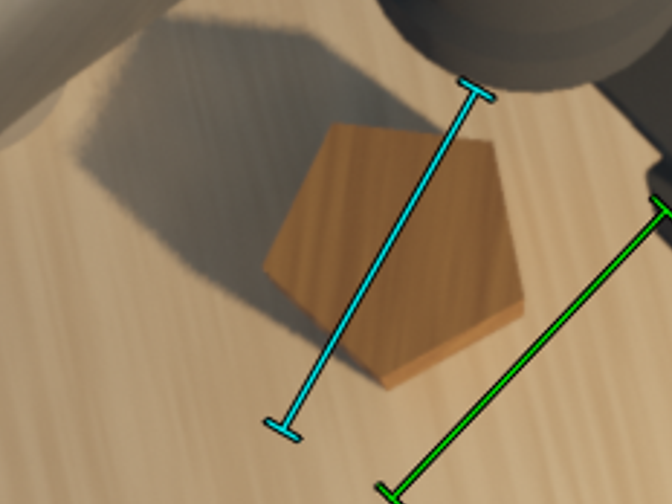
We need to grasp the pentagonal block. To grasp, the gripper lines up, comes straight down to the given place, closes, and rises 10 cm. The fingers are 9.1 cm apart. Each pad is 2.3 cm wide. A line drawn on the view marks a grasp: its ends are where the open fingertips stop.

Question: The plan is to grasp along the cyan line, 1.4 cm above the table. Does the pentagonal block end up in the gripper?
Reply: Yes
